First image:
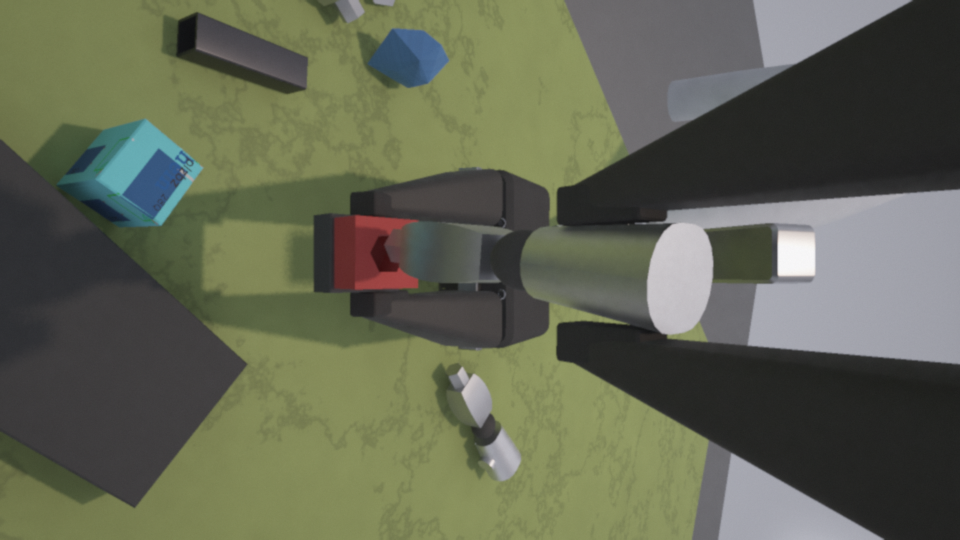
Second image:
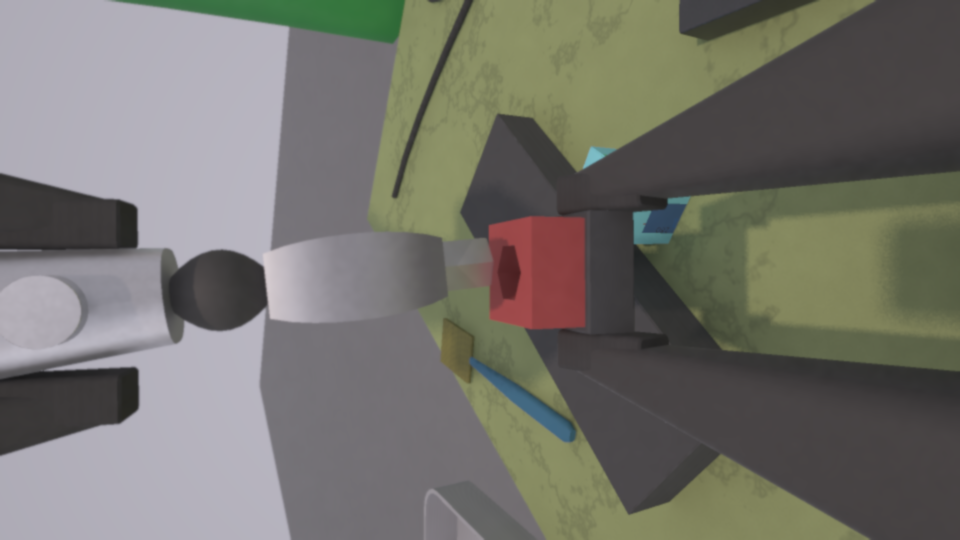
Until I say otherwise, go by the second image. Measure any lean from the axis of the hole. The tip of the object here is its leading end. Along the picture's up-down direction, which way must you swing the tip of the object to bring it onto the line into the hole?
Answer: Downward

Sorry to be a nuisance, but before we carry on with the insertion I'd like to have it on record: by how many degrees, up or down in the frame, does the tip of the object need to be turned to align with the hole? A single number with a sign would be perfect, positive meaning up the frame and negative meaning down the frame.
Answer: -6°

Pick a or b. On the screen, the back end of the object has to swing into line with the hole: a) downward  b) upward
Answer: b

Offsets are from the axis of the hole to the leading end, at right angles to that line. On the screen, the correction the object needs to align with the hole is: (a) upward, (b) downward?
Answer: (b) downward
